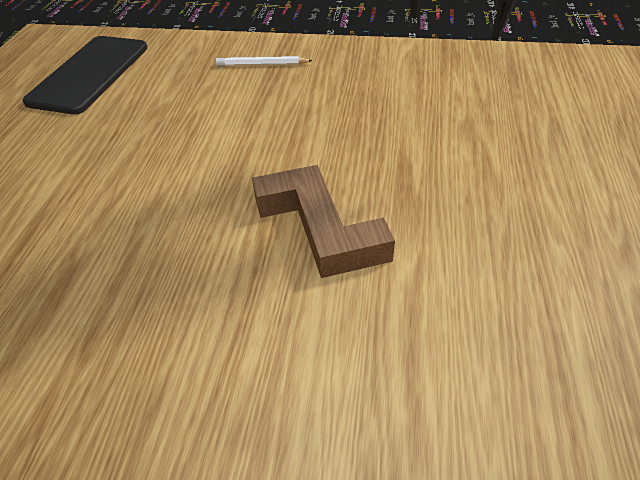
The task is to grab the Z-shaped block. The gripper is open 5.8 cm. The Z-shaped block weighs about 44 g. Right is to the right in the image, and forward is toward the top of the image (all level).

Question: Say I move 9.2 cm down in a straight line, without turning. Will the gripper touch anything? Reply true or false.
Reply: false
